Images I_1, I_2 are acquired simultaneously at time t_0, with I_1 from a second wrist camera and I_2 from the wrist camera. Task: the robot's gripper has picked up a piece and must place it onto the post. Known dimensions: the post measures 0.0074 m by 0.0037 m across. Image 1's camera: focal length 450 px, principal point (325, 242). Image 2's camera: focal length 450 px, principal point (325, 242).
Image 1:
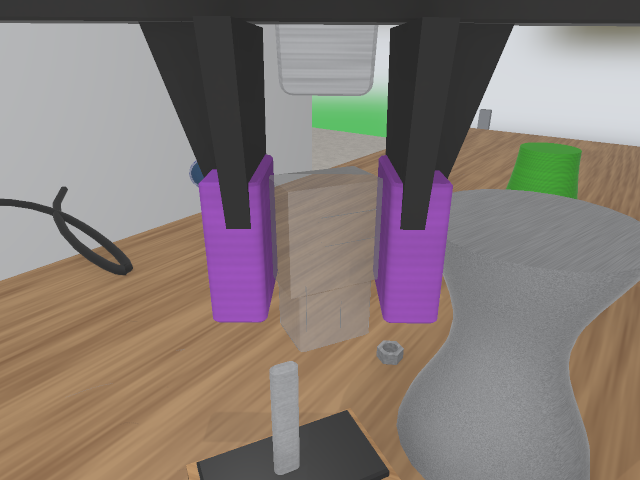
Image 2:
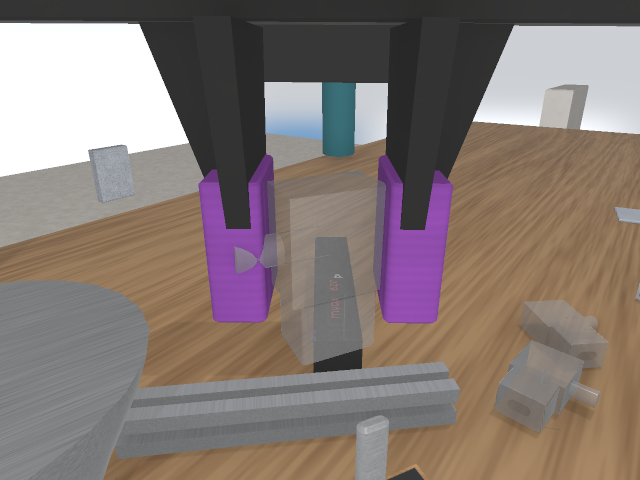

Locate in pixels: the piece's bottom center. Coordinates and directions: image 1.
(323, 328)

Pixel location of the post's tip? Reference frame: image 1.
(283, 365)

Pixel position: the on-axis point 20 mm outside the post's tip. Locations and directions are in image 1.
(281, 295)

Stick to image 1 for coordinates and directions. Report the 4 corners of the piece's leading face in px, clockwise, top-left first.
(279, 322), (343, 306), (370, 334), (300, 354)

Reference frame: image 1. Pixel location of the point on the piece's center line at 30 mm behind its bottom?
(324, 199)

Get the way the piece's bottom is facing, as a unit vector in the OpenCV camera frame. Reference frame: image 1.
[0.00, 0.92, 0.39]

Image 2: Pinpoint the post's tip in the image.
(373, 421)

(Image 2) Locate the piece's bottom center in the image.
(326, 339)

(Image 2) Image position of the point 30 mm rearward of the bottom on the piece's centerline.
(327, 205)

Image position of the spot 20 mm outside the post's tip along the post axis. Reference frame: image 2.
(376, 342)

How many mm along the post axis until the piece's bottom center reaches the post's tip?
16 mm

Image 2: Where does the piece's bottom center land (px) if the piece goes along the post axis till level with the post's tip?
(326, 398)

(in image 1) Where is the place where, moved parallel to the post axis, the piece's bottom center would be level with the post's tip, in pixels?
(323, 384)

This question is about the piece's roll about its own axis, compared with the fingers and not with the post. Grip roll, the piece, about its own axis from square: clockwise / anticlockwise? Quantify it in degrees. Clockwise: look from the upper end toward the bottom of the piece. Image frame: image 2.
anticlockwise, 26°

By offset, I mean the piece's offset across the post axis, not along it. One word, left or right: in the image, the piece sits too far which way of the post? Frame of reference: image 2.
left

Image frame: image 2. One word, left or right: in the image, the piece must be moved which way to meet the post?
right

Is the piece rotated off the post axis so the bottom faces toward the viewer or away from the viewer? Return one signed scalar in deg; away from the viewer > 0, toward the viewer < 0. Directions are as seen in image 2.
1

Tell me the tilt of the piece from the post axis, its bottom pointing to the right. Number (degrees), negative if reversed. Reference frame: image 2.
0

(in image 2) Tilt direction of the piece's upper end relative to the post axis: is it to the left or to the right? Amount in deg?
0°

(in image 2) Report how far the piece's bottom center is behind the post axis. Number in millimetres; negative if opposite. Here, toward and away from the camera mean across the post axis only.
6

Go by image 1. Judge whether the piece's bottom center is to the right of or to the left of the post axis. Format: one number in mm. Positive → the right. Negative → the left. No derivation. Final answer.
9

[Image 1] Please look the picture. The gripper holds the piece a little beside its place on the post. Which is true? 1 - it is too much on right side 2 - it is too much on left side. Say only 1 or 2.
1
